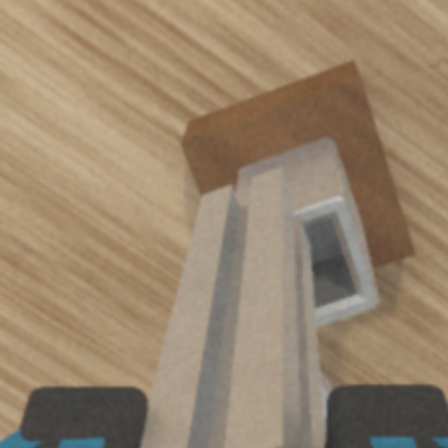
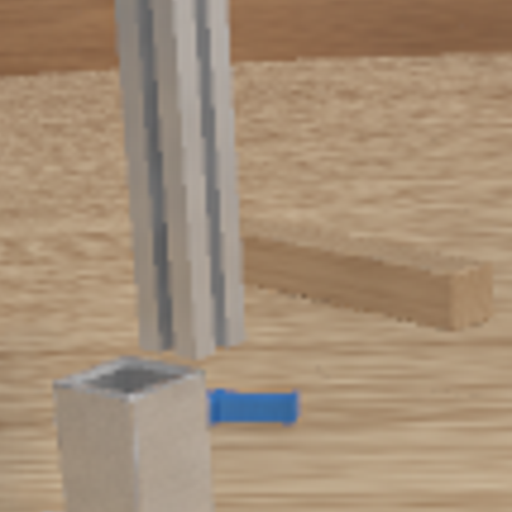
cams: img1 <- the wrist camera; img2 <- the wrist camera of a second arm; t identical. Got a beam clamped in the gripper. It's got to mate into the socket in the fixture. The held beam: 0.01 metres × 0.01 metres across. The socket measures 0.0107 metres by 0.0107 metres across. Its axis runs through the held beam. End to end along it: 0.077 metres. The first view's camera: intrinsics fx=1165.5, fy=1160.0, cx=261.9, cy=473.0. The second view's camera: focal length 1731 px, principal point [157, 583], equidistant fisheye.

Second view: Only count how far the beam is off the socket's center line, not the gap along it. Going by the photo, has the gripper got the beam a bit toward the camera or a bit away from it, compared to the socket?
A bit toward the camera, 4.5 mm.

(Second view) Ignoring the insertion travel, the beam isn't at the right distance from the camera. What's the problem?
It's too close to the camera.

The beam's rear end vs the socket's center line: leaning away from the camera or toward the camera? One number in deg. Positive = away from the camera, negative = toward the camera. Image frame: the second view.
-1

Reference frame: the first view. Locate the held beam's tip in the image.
[256, 220]

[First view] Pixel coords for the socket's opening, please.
[305, 272]

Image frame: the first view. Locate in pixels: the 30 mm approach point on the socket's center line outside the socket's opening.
[310, 362]

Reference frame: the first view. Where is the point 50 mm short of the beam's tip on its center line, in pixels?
[244, 376]

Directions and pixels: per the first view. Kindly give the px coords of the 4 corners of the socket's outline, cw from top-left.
[250, 247], [331, 219], [358, 297], [279, 323]

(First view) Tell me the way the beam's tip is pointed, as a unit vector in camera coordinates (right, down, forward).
[0.01, -0.45, 0.89]

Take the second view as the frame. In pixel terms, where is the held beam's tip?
[192, 344]

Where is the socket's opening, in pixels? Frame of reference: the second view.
[128, 374]

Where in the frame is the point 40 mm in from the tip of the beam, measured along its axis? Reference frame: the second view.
[174, 48]

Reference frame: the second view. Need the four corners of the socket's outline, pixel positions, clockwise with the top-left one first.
[73, 379], [127, 359], [183, 370], [129, 391]

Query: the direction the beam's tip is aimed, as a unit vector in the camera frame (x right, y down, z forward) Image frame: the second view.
[0.07, 0.91, 0.42]

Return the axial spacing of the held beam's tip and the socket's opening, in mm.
4.9 mm

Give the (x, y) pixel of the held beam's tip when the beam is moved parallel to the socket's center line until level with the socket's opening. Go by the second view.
[195, 379]

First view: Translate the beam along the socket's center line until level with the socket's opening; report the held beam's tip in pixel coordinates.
[257, 209]
